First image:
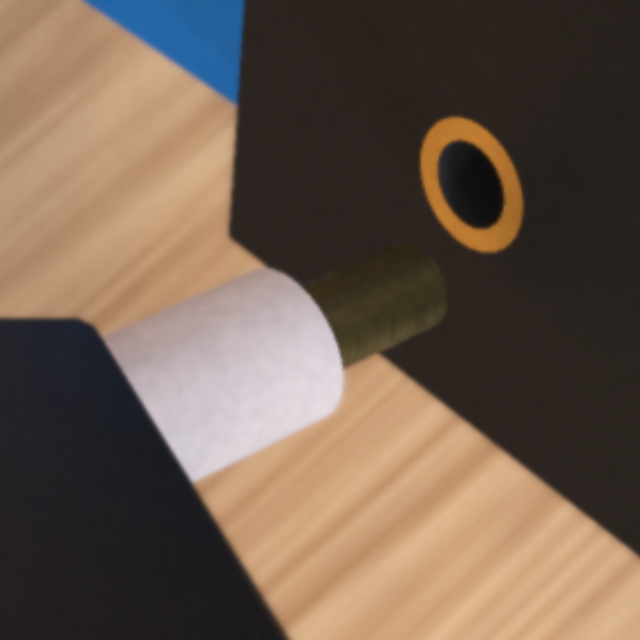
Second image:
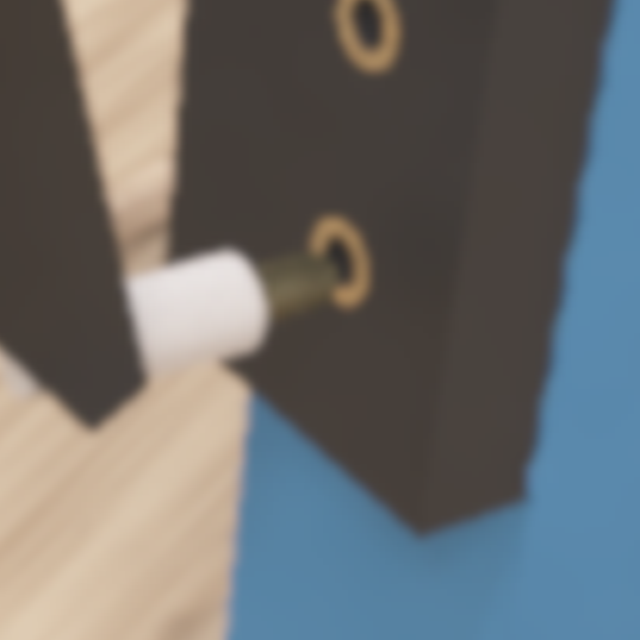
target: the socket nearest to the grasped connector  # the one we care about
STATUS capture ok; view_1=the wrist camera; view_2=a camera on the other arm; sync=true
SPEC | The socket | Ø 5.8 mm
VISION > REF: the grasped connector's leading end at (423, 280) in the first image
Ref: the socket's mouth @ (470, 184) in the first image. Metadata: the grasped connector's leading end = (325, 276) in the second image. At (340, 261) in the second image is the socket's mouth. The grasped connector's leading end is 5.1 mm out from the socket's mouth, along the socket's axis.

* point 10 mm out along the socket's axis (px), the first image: (347, 229)
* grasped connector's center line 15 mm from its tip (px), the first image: (235, 367)
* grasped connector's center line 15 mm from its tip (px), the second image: (200, 312)
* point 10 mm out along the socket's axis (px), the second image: (257, 286)
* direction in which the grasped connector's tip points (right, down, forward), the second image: [0.86, -0.25, 0.43]
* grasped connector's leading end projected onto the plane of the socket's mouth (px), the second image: (367, 264)
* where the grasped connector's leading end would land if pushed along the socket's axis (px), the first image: (485, 256)
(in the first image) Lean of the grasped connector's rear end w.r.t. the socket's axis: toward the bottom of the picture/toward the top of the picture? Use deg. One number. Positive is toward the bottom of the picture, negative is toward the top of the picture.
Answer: 3
